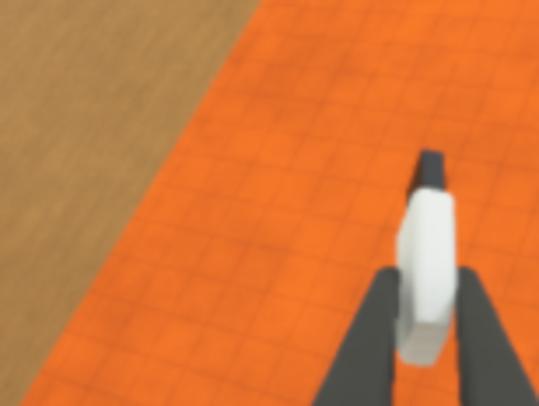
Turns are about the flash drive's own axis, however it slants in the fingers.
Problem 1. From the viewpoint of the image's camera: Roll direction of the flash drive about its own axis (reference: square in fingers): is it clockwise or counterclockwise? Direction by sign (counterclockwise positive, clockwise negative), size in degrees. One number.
-16
